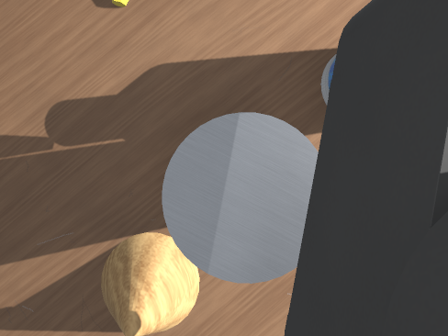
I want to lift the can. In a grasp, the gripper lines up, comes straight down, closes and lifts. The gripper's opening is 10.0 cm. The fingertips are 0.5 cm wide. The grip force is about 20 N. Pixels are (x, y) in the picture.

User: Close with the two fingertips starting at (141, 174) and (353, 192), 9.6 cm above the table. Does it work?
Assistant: Yes
